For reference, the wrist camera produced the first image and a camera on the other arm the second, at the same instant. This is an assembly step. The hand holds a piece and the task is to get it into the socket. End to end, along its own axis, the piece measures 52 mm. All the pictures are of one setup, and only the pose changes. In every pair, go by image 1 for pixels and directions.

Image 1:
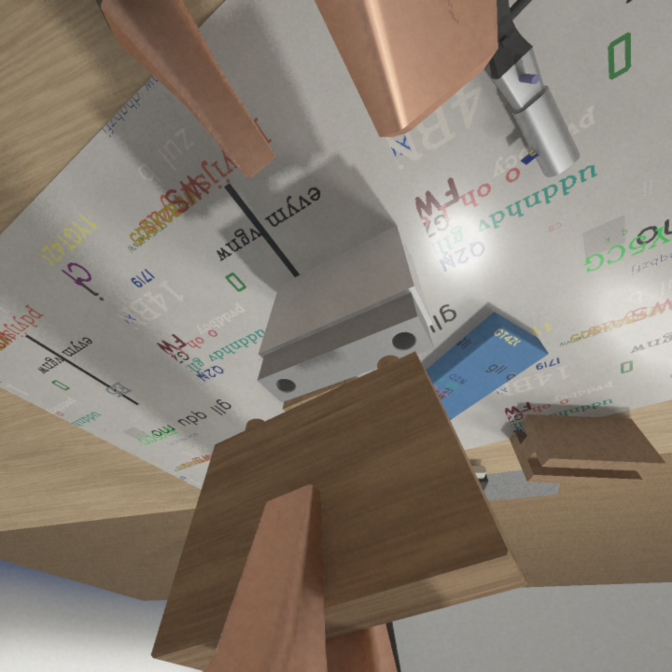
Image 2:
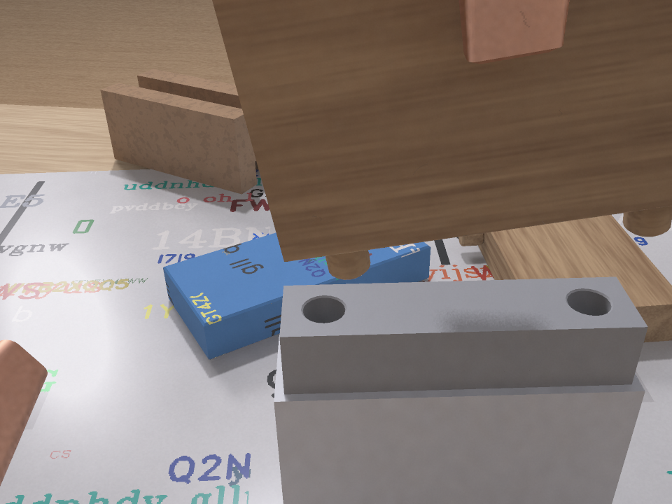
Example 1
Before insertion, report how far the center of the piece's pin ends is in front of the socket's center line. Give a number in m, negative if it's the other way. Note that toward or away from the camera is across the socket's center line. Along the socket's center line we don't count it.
0.0017
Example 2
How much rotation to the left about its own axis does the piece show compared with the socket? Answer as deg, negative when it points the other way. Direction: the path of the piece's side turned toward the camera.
-1
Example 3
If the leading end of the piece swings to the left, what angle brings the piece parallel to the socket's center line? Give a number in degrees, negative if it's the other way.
-5
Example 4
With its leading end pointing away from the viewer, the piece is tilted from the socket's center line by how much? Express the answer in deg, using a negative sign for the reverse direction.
8
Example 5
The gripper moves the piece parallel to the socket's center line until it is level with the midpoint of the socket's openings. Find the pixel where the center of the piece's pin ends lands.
(322, 360)
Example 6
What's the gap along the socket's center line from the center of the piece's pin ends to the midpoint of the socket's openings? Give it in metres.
0.0143 m

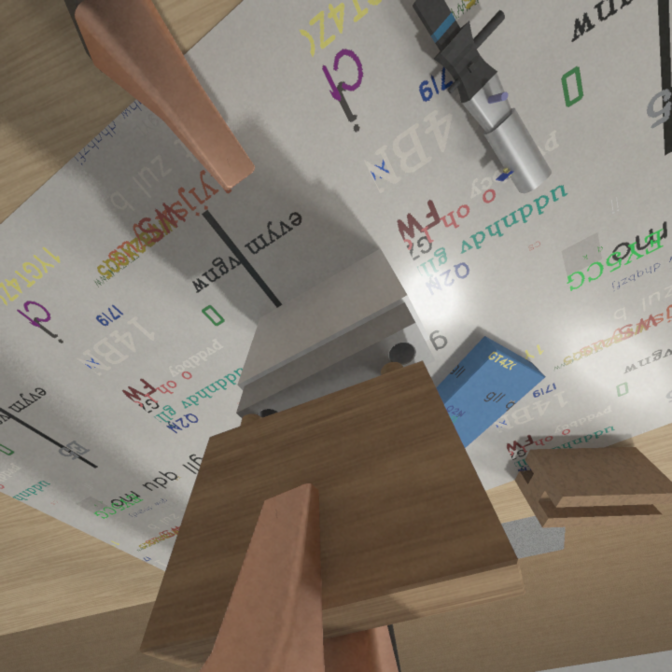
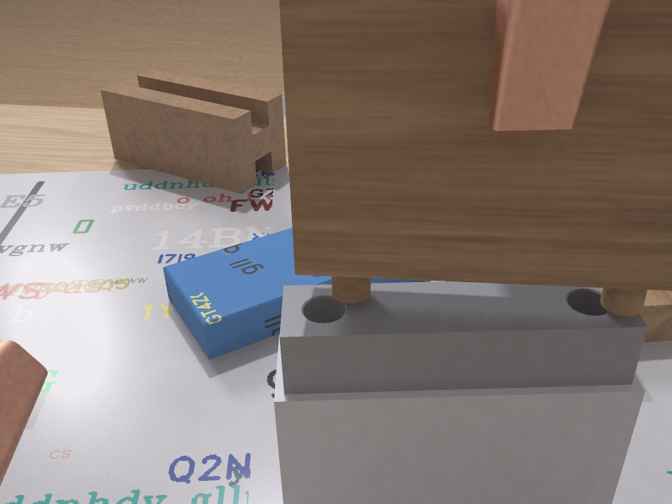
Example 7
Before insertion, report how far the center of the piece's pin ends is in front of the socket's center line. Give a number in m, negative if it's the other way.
-0.0026
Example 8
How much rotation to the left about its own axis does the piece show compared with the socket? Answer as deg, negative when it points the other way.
-7
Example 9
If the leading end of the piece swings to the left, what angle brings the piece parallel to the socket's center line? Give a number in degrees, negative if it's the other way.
-1
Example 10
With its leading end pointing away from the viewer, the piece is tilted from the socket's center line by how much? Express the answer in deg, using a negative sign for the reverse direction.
-2
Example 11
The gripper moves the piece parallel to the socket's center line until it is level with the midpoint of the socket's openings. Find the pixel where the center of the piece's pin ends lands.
(319, 395)
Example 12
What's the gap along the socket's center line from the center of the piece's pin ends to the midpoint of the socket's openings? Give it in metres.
0.0003 m

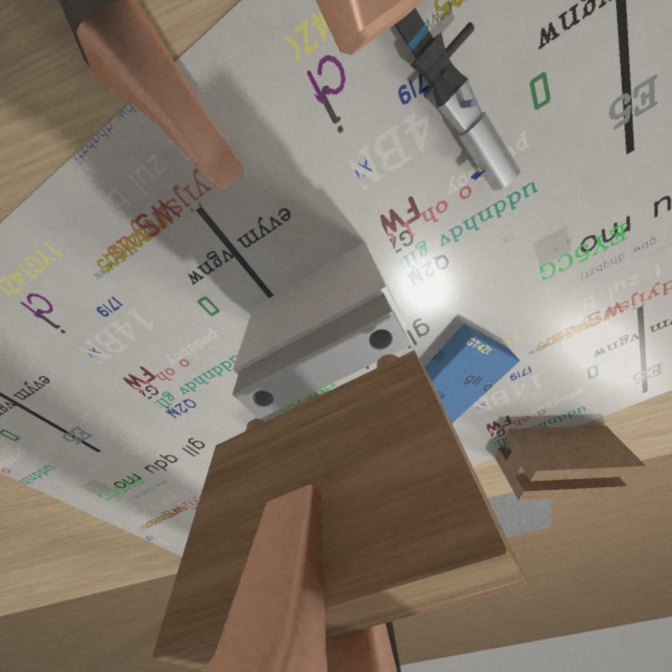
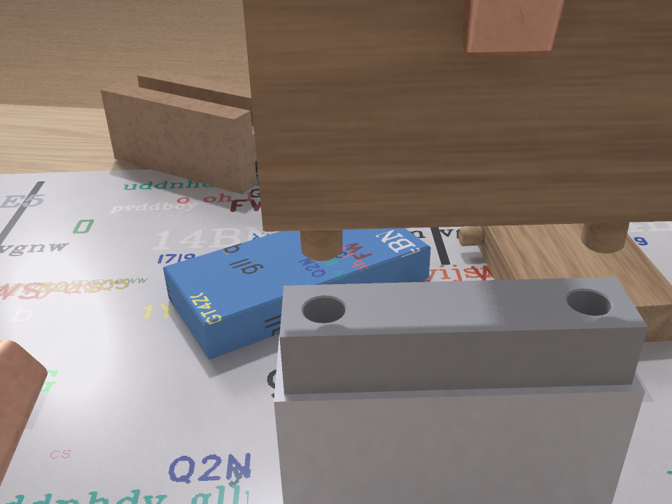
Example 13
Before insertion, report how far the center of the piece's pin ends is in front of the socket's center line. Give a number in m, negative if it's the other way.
0.0000
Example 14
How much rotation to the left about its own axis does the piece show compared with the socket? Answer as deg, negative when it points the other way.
0
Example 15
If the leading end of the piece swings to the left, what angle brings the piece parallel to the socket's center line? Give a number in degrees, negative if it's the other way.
0
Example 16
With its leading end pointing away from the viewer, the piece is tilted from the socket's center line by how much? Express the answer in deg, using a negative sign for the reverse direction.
0
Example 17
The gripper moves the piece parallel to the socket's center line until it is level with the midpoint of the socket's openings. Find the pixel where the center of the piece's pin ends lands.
(318, 370)
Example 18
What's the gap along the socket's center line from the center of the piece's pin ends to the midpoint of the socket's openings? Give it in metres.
0.0115 m
